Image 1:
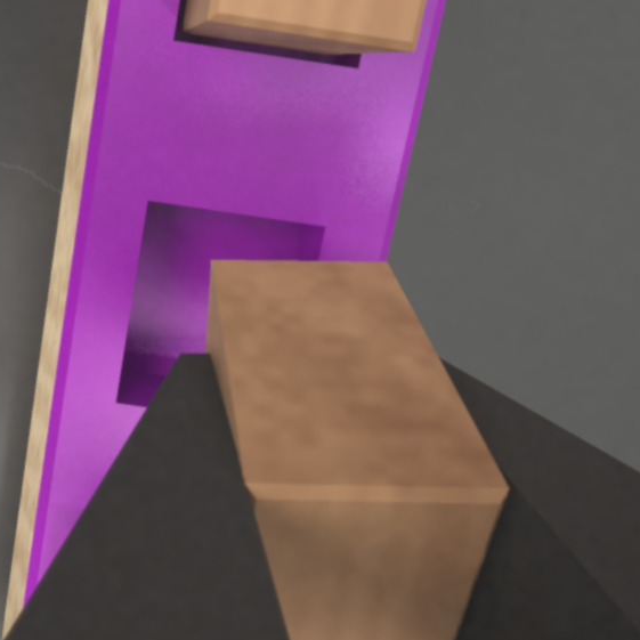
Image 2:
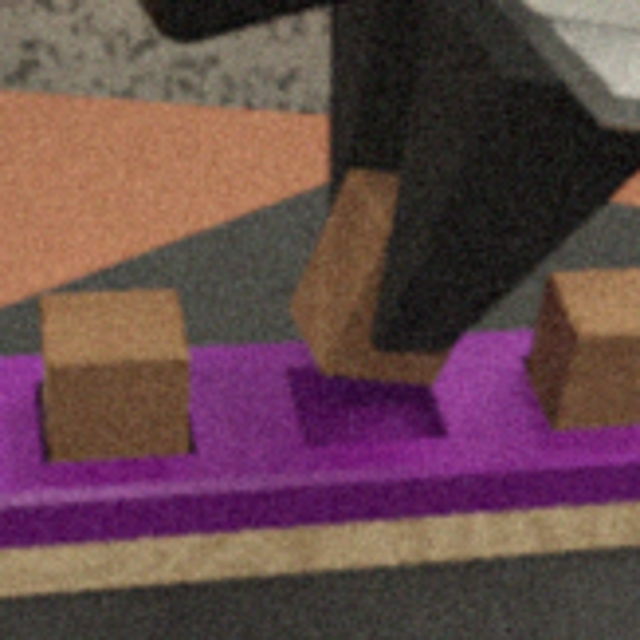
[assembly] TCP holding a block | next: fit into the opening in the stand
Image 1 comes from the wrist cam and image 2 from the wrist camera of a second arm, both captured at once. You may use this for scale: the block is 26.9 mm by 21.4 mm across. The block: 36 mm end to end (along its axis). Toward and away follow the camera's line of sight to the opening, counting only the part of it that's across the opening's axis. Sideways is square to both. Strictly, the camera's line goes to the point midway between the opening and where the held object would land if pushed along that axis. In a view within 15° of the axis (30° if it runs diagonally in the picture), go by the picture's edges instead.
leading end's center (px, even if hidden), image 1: [286, 343]
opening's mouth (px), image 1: [217, 317]
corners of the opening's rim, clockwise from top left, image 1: [147, 200], [325, 226], [283, 427], [115, 403]
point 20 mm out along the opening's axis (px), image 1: [239, 377]
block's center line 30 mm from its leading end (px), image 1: [340, 543]
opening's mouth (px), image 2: [365, 401]
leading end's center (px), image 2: [360, 349]
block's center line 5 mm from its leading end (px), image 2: [369, 330]
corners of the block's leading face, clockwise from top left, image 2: [292, 313], [394, 326], [428, 385], [322, 374]
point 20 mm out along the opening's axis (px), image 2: [376, 325]
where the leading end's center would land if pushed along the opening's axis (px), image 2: [356, 376]
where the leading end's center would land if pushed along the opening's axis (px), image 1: [275, 323]
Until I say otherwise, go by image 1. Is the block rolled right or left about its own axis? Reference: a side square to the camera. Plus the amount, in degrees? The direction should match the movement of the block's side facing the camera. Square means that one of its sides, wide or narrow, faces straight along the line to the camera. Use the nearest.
right, 17.5°
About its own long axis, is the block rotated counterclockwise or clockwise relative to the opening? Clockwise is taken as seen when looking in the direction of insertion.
counterclockwise
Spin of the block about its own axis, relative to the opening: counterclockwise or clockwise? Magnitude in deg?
counterclockwise, 8.4°
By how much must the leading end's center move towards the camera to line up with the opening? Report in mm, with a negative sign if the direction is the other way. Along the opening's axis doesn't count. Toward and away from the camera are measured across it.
4.4
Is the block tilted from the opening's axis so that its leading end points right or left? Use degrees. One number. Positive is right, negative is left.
8.3
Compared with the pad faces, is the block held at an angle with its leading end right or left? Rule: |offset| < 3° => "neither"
neither
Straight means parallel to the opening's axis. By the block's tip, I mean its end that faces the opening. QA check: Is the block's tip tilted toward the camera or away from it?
The tip is tilted 15.2° toward the camera.
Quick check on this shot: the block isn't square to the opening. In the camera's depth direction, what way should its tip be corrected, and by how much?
Away from the camera, 15.2°
